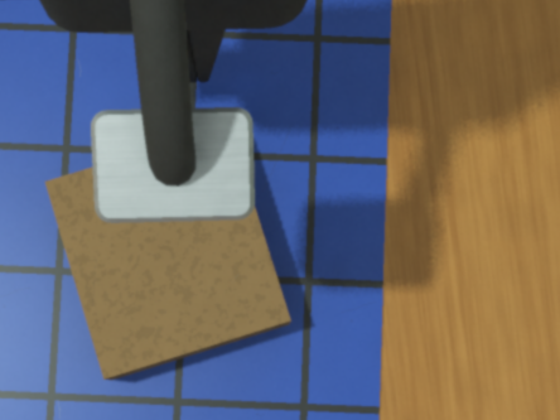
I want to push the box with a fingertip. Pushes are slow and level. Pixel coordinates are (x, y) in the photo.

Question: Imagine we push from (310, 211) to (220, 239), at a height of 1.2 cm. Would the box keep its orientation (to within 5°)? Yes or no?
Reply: Yes
